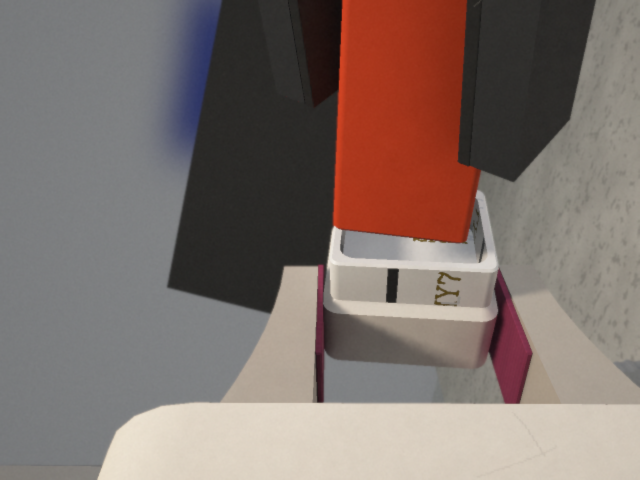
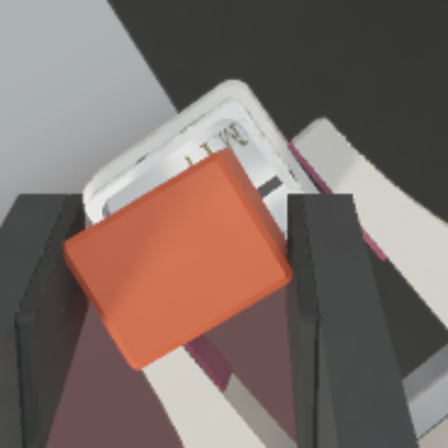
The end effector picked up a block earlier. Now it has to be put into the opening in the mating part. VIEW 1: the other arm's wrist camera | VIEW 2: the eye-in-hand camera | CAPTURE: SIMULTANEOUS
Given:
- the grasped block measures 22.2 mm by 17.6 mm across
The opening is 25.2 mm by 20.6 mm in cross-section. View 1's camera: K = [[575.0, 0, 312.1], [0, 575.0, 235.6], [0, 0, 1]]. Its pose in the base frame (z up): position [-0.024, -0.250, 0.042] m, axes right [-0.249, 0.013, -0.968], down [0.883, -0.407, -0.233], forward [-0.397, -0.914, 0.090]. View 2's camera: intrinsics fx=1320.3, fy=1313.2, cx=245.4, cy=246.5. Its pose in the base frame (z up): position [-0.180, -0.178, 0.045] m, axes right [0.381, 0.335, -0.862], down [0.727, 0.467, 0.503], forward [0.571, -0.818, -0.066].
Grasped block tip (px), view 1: (401, 211)
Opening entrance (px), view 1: (411, 223)
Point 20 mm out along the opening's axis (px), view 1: (420, 125)
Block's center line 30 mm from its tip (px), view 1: (422, 40)
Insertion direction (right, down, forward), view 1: [0.04, 0.77, 0.63]
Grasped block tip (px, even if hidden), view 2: (196, 233)
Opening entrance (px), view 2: (203, 214)
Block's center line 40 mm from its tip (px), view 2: (177, 261)
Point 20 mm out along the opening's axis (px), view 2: (198, 239)
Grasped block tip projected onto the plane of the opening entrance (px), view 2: (196, 229)
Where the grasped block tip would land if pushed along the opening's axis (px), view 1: (400, 227)

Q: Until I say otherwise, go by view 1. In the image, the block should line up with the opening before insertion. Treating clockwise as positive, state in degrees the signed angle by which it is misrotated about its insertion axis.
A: +4°

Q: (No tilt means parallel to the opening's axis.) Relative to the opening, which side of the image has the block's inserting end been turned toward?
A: Left

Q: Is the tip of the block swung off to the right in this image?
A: No.

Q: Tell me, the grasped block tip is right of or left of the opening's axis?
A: Left

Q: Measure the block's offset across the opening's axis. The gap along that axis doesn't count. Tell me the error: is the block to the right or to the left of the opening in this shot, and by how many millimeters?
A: To the left, 2 millimeters

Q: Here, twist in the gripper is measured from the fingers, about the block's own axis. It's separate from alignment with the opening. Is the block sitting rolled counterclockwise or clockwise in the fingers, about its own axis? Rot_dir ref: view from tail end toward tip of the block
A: Counterclockwise

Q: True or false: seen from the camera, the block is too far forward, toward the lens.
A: True

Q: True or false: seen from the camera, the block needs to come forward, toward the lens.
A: False

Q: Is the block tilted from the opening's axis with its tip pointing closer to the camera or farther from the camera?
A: Closer

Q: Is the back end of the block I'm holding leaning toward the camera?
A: No.

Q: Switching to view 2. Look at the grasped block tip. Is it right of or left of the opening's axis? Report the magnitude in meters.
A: Left, 0.001 m

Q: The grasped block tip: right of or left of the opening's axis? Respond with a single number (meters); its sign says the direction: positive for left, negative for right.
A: 0.001

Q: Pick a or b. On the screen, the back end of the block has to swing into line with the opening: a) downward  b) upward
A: a

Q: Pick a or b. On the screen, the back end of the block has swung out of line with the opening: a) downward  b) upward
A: b
